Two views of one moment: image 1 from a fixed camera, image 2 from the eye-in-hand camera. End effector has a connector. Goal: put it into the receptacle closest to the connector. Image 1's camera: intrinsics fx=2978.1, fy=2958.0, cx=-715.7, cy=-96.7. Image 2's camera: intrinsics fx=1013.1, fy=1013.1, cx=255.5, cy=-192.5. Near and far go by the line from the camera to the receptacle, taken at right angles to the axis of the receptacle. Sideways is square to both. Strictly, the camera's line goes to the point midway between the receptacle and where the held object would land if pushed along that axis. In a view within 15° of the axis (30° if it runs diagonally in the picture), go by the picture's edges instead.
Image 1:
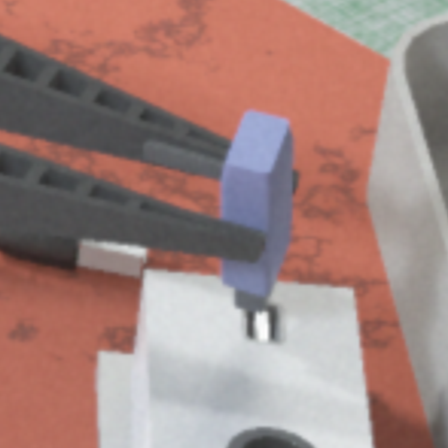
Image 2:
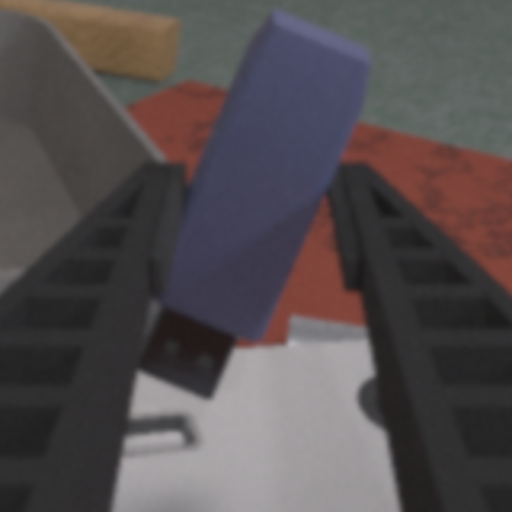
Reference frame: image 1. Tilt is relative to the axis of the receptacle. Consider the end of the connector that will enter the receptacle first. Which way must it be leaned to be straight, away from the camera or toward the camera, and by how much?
Toward the camera, 16°
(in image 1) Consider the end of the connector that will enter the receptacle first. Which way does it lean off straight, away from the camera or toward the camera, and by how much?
Away from the camera, 16°
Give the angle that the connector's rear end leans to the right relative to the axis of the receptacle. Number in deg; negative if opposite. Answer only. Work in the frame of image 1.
-4
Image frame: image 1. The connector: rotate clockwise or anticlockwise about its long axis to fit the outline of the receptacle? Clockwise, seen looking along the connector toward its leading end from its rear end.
Anticlockwise
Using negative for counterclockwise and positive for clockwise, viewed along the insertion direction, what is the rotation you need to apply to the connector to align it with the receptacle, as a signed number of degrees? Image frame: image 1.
-18°
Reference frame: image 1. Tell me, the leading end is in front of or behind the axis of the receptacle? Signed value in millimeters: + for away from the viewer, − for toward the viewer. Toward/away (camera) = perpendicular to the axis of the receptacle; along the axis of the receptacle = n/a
-2.2
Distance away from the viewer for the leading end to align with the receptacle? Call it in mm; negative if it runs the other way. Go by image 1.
2.2
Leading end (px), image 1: (255, 290)
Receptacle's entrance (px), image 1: (263, 322)
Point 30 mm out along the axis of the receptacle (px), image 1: (280, 215)
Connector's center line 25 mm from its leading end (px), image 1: (256, 222)
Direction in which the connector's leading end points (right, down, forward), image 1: [0.23, 0.67, 0.71]
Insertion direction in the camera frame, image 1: [0.06, 0.84, 0.55]
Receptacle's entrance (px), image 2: (151, 433)
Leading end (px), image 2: (175, 373)
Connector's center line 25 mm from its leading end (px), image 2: (243, 215)
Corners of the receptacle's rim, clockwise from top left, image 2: (105, 422), (185, 414), (198, 444), (114, 453)
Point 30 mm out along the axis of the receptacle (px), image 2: (173, 228)
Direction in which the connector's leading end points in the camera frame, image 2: [-0.39, 0.92, 0.04]
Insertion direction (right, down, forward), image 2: [-0.11, 0.99, 0.01]
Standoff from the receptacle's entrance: 10.2 mm
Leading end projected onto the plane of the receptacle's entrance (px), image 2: (168, 444)
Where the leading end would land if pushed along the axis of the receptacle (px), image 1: (250, 326)
